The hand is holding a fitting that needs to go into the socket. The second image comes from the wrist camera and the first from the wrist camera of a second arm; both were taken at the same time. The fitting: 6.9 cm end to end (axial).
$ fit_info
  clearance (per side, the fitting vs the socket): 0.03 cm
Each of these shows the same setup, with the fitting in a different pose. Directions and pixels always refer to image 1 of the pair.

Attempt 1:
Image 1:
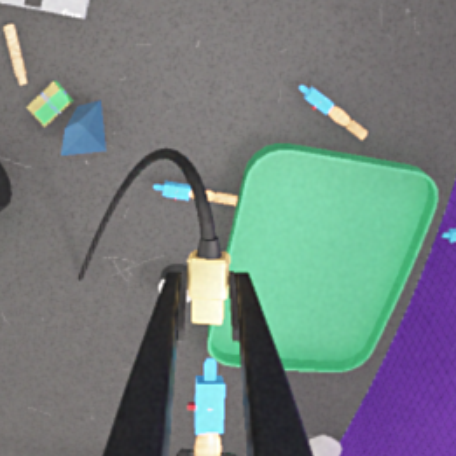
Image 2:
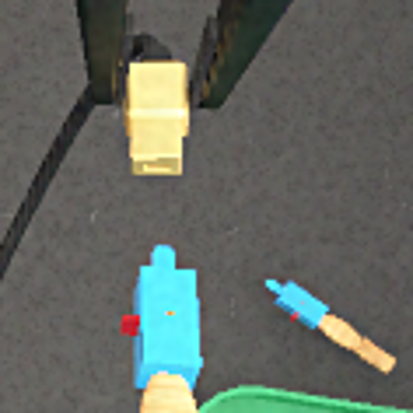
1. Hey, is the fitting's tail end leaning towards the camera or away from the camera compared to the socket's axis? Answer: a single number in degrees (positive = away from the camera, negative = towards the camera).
-14
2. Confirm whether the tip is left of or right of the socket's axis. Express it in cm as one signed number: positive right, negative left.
+0.1
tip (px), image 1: (210, 358)

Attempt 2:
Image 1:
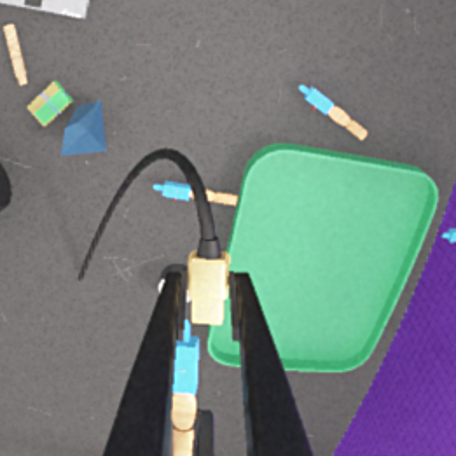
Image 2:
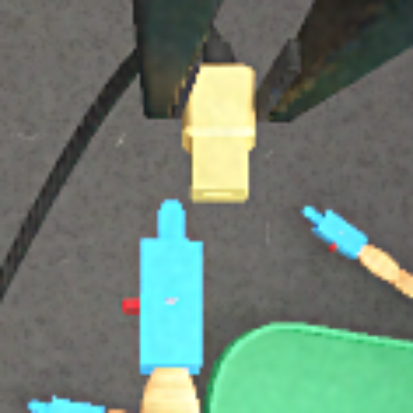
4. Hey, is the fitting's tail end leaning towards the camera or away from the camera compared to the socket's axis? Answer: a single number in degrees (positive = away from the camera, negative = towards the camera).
-1
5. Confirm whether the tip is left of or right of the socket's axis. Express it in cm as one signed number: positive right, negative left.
-0.8
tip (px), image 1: (183, 320)

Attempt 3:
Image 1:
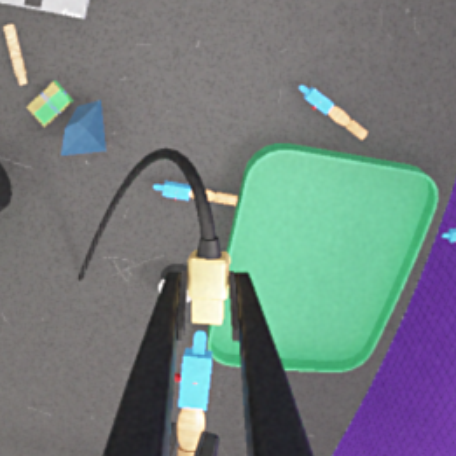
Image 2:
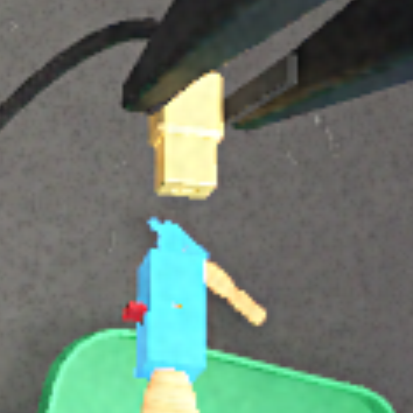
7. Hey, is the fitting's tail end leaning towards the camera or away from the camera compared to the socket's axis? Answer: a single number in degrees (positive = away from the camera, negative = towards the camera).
-12
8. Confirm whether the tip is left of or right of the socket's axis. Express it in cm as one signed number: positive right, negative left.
-0.2
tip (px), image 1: (200, 331)

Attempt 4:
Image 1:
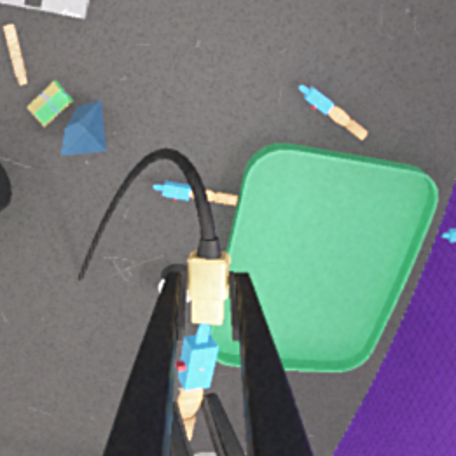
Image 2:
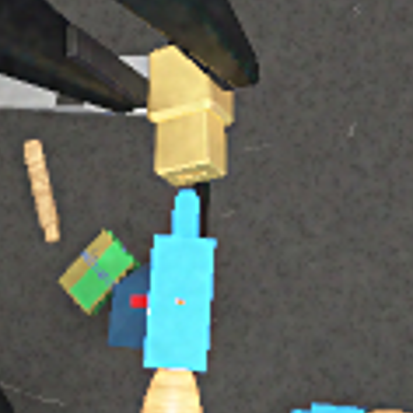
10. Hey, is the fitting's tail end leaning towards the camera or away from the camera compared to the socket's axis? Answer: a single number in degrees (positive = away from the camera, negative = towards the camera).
+8
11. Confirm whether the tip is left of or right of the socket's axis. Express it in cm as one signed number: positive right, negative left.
-0.1
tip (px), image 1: (204, 323)

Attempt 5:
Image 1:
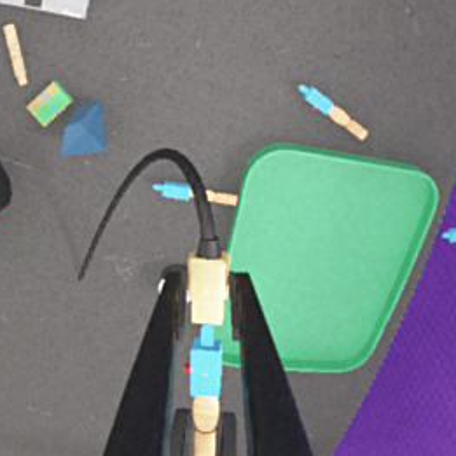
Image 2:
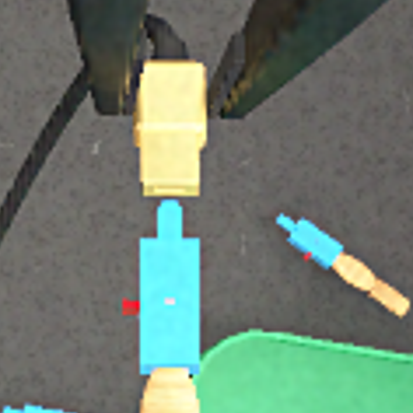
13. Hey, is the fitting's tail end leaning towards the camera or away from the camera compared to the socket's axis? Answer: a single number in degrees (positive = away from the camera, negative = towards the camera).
0
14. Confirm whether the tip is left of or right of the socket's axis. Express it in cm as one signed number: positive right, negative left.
0.0
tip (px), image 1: (207, 324)
